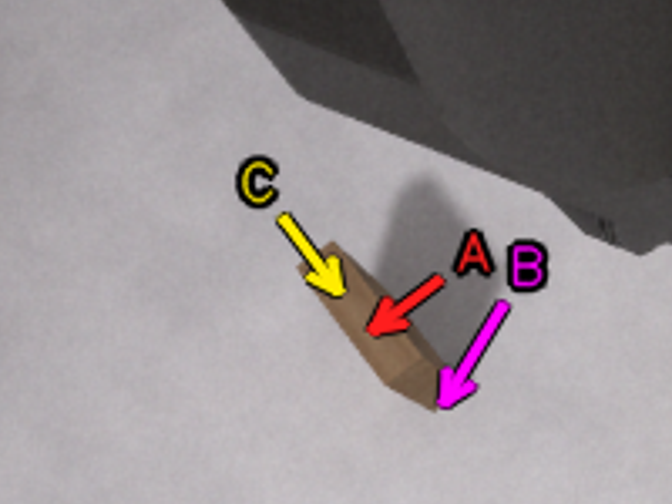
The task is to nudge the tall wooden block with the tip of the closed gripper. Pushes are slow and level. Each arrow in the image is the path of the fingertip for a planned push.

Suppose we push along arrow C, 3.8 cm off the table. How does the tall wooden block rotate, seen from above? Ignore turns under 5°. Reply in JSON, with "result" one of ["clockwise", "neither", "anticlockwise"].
{"result": "neither"}
